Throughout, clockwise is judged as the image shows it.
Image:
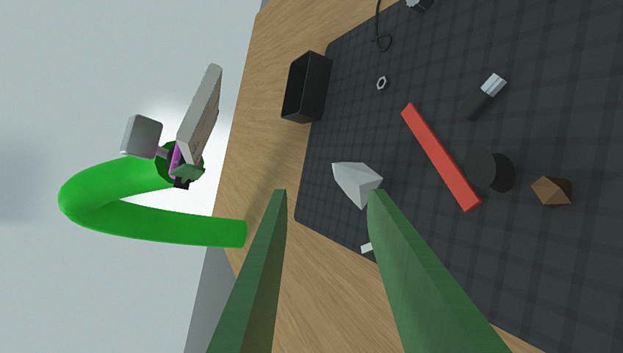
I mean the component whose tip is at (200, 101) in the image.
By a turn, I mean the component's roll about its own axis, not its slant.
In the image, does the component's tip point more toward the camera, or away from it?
Toward
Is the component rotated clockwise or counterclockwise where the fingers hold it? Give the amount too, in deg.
10° clockwise
